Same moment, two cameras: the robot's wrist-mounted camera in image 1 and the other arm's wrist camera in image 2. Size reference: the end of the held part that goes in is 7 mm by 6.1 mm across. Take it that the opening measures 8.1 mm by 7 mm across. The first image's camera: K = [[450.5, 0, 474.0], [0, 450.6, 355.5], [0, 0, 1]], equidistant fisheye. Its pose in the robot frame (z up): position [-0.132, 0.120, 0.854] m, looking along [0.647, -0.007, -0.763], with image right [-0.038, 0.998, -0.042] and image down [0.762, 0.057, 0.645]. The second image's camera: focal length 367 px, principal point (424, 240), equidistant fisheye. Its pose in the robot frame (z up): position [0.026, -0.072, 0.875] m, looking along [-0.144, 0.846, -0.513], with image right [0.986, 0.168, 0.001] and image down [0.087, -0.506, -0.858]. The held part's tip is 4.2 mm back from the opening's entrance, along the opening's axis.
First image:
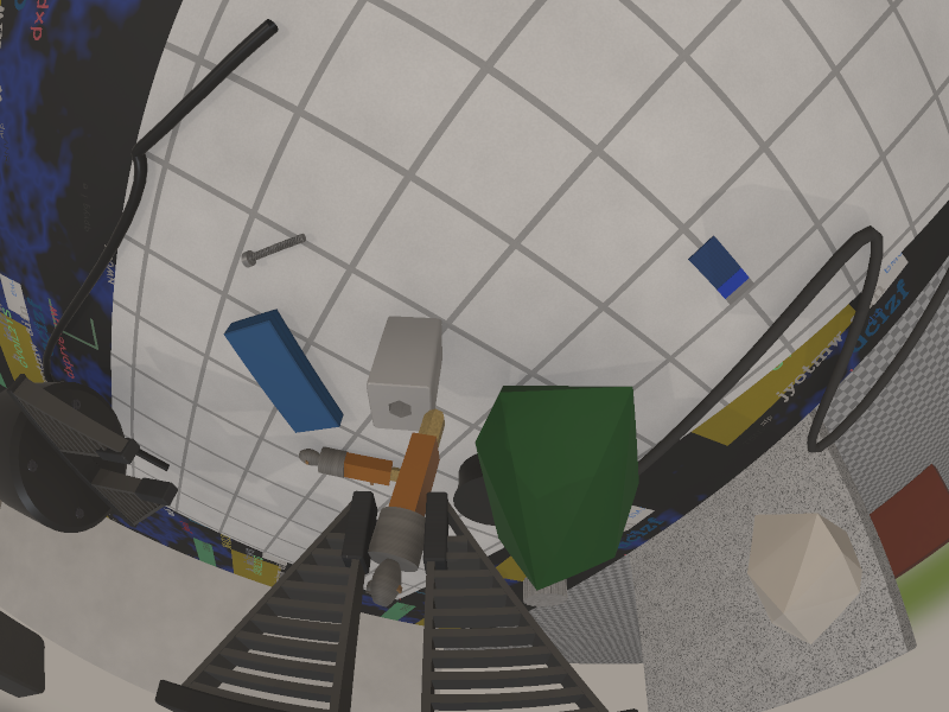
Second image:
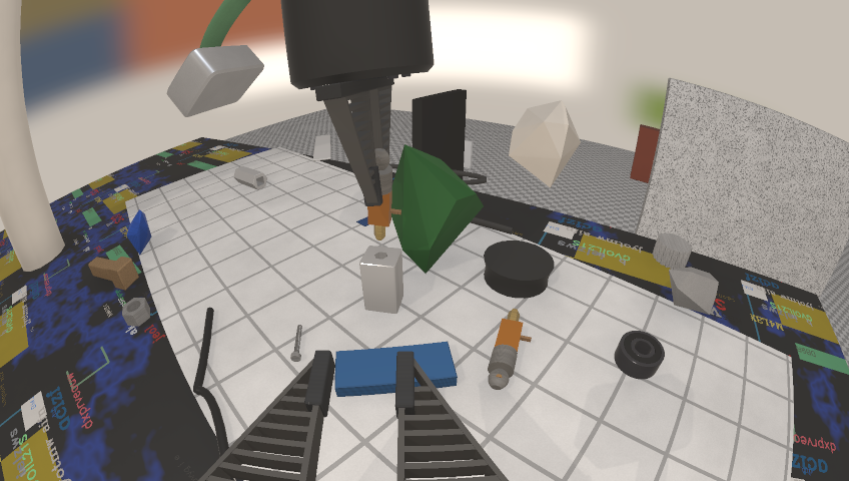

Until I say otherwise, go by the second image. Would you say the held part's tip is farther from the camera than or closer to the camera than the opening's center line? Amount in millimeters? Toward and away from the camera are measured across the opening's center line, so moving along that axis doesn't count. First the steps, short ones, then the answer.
The second image: tip at (379, 238), opening at (381, 255)
The first image: tip at (436, 413), opening at (400, 409)
Let g be the gap along the axis, d the offset away from the second image's camera, and s the offset to the right in the second image
s ≈ 0.0 mm
In the second image it looks 10.3 mm out along the axis: 0.84 g + 0.54 d = 10.3
In the first image it looks 10.9 mm across the axis (right is positive): 0.86 d + 0.51 s = 10.9
Solving: g = 4.1 mm, d = 12.7 mm
So: Farther, 12.7 mm

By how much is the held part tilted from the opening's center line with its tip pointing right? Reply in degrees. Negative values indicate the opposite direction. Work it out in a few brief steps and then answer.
Tip at (379, 238)
50 mm back along its center line: (380, 164)
If it were straight, that would be at (374, 158)
The difference has a component of 4.7 px right
At about 1.88 px/mm, that's 4.7 / 1.88 = 2.5 mm
Its tail end leans asin(2.5 / 50) = 3° that way, so its tip points left
So: -3

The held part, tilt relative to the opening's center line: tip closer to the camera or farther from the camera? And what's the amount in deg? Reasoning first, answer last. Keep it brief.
Tip at (379, 238)
50 mm back along its center line: (380, 164)
If it were straight, that would be at (374, 158)
The difference has a component of 4.8 px closer to the camera
At about 0.59 px/mm, that's 4.8 / 0.59 = 8.1 mm
Its tail end leans asin(8.1 / 50) = 9° that way, so its tip points farther from the camera
So: Farther, 9°
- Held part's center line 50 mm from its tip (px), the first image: (389, 572)
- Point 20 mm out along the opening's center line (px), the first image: (389, 460)
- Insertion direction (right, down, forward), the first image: [0.04, -0.65, 0.76]
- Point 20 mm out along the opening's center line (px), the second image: (378, 224)
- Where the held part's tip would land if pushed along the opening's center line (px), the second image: (380, 244)
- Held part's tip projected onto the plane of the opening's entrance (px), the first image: (437, 403)
